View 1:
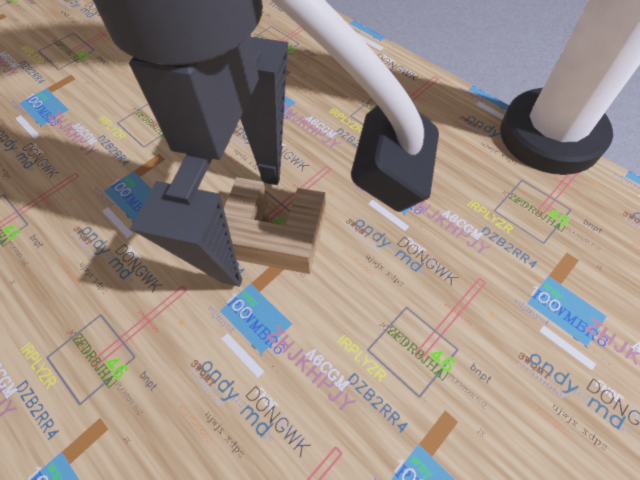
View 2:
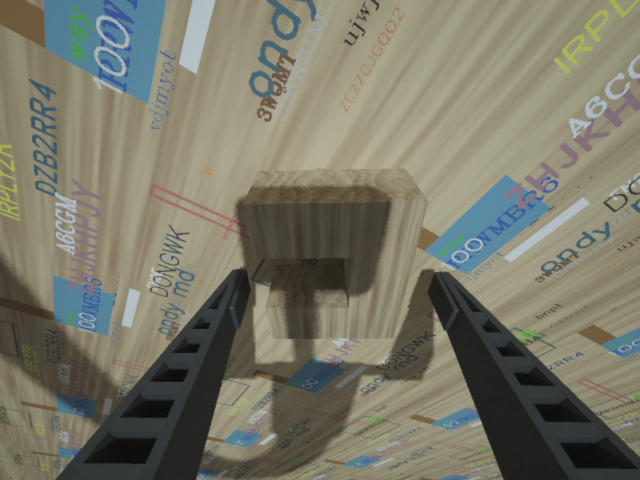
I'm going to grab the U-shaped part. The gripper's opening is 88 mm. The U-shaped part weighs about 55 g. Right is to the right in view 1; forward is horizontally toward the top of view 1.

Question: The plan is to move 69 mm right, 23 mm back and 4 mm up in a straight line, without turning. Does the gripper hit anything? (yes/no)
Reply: no
